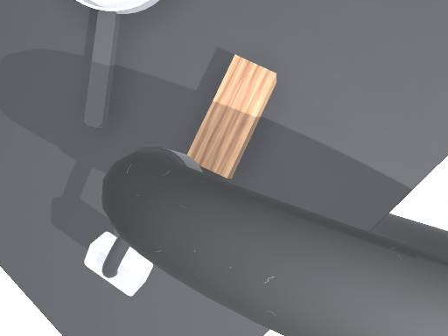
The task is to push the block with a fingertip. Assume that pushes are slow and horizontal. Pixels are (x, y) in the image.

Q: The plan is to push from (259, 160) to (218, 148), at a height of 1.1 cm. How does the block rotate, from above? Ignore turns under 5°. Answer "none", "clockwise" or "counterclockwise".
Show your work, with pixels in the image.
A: In the image, it goes mostly left.
The center of mass is at (233, 118).
The push's line passes below the center of mass.
Pushing left, below the center of mass, turns it clockwise.
Answer: clockwise
